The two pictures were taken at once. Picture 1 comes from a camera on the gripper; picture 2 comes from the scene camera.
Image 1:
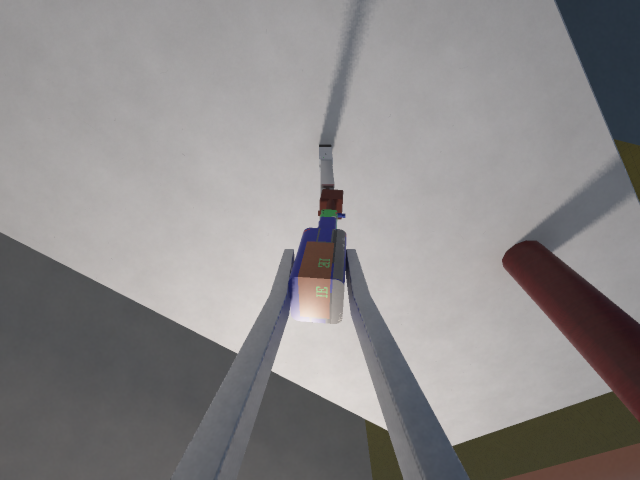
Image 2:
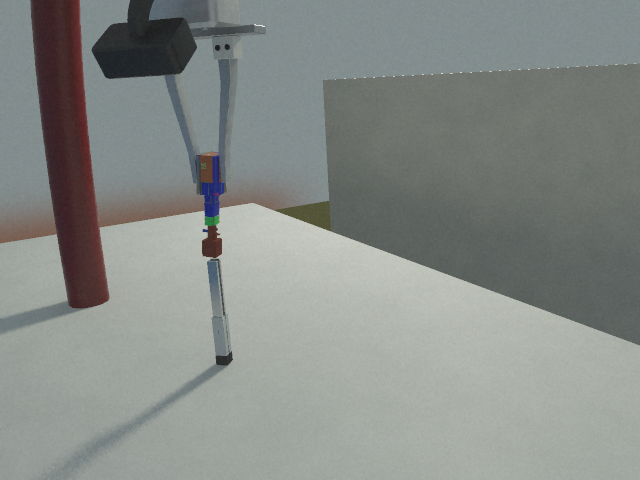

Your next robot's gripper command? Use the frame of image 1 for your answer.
Swing the held object's rear end 6° to the right, pivoting on its leading end. Move the held object 0.27 cm to the left and 0.46 cm nearer to the camera. Then guide it straight on.
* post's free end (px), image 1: (327, 191)
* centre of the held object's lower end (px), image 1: (332, 199)
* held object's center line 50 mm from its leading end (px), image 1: (325, 242)
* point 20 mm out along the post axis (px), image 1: (328, 204)
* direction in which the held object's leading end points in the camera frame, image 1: [0.10, -0.54, 0.83]
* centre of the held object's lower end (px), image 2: (212, 255)
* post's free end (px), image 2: (213, 259)
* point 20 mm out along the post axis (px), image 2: (211, 237)
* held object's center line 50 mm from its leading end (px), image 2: (211, 199)
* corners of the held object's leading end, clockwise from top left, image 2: (201, 256), (208, 252), (222, 253), (215, 258)
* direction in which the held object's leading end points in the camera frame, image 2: [-0.04, 0.96, 0.28]
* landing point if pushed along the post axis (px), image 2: (212, 258)
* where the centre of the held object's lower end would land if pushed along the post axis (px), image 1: (332, 197)

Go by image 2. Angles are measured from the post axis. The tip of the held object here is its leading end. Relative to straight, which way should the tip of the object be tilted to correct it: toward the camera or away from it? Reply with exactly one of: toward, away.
toward

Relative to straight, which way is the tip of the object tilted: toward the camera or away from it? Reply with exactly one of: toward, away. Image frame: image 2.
away

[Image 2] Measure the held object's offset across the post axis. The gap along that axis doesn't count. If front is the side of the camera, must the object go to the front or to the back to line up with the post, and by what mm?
To the front, 5.2 mm.

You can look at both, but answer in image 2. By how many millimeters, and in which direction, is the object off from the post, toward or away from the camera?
5.2 mm away from the camera
